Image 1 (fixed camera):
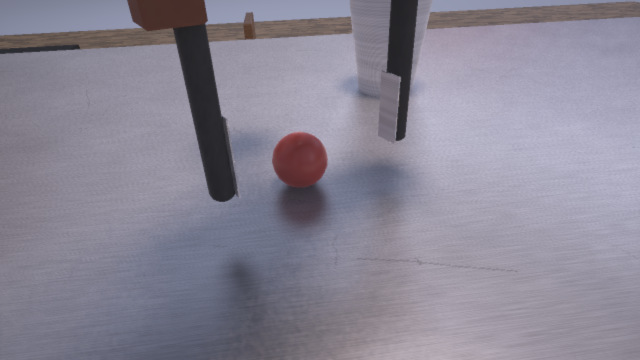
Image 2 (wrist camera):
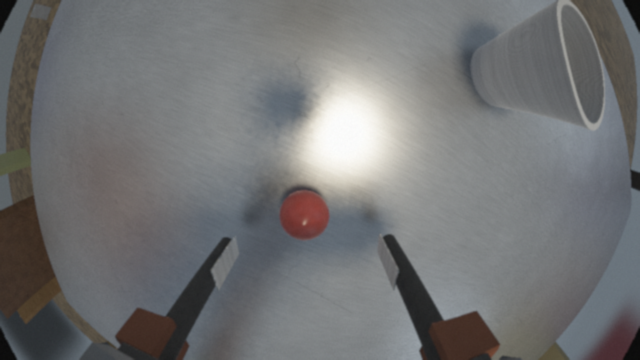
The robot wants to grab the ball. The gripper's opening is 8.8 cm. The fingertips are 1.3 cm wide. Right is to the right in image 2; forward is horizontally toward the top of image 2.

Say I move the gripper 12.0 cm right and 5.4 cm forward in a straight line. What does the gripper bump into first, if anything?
The ball
